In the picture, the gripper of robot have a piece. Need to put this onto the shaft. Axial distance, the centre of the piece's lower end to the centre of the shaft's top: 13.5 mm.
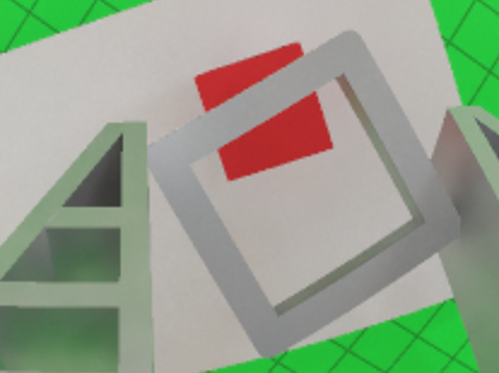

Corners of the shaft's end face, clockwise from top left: [193, 77], [300, 41], [333, 147], [227, 181]
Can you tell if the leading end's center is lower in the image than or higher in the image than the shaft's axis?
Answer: Lower
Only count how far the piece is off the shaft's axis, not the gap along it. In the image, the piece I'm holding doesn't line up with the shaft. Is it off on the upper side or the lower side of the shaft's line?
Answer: lower
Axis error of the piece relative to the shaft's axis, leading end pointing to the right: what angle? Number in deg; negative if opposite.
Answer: -10
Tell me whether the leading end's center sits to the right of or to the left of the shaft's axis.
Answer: Right
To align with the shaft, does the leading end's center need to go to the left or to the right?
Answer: Left
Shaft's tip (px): [264, 112]
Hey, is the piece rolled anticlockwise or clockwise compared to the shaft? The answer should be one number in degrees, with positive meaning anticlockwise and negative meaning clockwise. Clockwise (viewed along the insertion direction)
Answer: 12
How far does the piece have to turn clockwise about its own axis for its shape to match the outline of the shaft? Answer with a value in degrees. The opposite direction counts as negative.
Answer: 12
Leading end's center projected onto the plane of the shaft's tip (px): [298, 171]
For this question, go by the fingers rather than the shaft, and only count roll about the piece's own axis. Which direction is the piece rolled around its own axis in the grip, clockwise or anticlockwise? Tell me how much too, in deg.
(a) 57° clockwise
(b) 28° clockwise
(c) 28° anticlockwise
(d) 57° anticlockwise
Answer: c
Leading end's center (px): [304, 193]
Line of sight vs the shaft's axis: 6°
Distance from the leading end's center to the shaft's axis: 9 mm
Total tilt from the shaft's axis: 12°
